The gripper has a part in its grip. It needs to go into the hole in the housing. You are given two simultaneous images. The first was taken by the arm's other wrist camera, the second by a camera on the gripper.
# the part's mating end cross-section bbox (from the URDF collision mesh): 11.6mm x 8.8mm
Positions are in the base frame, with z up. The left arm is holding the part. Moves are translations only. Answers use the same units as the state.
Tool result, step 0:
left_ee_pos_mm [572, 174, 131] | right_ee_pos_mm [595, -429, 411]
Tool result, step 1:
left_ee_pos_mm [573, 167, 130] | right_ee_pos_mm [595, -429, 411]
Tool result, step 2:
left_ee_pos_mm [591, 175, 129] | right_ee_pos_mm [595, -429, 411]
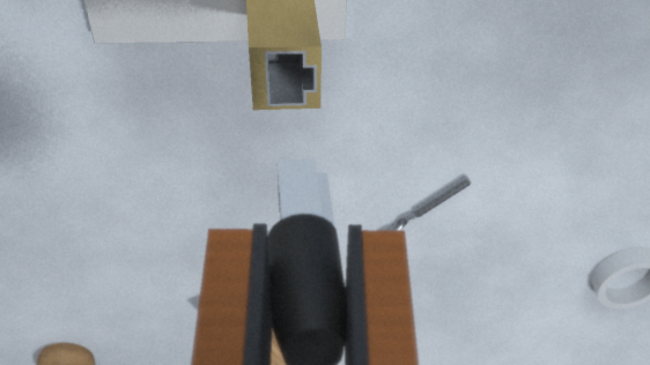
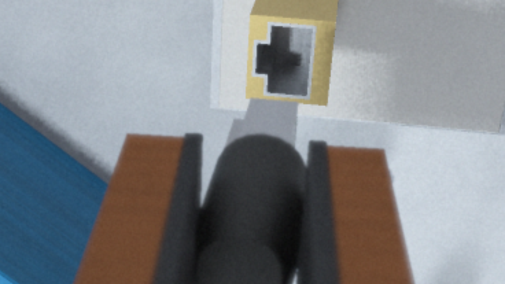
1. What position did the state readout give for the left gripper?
[591, 175, 129]
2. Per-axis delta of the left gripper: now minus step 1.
[18, 8, -1]
